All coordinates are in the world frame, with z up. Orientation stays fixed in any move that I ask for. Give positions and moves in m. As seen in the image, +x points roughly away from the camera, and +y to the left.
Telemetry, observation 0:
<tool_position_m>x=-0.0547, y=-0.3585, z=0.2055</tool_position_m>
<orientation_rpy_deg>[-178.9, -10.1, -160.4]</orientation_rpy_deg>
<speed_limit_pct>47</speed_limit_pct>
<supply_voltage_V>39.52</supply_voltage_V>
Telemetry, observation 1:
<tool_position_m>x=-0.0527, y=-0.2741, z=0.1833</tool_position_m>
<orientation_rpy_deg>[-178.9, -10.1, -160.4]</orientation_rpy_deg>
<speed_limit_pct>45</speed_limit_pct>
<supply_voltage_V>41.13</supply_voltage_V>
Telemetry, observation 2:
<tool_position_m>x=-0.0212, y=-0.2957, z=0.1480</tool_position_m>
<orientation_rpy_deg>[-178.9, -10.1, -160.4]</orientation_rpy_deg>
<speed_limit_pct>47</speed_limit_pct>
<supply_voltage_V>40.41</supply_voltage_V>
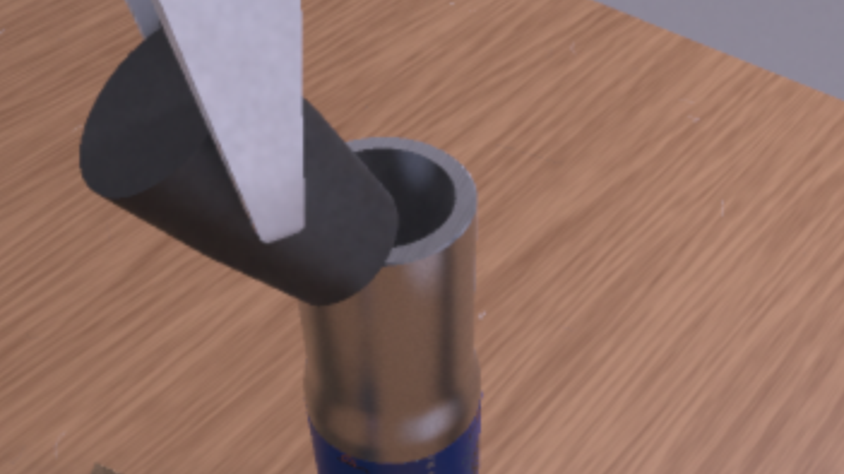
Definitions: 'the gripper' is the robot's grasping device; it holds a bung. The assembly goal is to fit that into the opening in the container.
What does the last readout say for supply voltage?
40.41 V
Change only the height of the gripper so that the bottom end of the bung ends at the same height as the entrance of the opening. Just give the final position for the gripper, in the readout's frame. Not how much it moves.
x=-0.0212, y=-0.2957, z=0.1421
